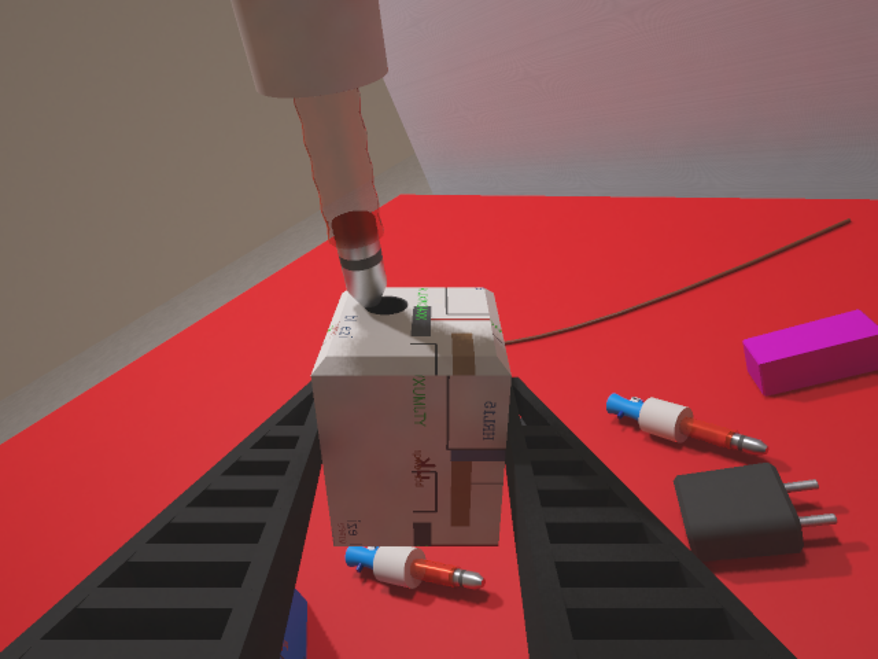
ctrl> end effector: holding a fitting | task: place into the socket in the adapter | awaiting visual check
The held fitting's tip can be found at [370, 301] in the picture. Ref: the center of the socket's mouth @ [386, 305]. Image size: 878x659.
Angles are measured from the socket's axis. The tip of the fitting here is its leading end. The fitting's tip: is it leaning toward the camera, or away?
away

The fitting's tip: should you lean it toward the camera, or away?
toward

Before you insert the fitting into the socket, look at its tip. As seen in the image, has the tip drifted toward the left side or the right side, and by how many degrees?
The right side, 7 degrees

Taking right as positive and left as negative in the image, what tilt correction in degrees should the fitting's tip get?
-7°

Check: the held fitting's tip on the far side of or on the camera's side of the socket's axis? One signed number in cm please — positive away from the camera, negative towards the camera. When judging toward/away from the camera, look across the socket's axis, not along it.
+0.09
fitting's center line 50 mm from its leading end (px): [314, 36]
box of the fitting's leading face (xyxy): [360, 295, 380, 307]
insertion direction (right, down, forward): [0.00, 0.88, 0.47]
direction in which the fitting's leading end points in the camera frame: [0.09, 0.78, 0.62]
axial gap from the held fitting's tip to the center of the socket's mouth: 0.06 cm
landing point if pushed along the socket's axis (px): [370, 304]
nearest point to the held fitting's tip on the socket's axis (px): [386, 302]
